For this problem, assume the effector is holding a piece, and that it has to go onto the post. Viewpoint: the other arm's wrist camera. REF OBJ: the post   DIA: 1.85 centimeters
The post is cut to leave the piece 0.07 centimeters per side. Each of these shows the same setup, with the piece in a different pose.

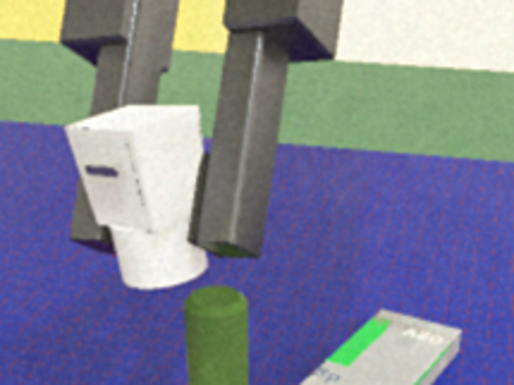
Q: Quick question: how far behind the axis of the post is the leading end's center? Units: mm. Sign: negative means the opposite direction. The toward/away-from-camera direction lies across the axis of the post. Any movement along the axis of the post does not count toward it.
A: -11.7
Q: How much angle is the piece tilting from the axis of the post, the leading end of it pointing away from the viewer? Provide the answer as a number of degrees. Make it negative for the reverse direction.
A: -6
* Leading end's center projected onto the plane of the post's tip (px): x=168, y=317

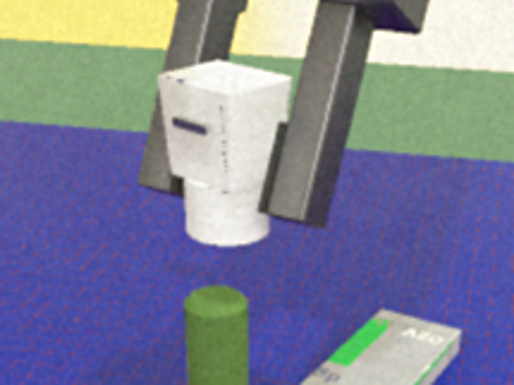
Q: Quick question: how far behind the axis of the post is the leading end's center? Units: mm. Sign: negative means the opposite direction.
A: -1.0
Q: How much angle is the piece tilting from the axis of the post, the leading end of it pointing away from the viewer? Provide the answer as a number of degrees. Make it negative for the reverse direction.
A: 0
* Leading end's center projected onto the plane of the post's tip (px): x=230, y=297
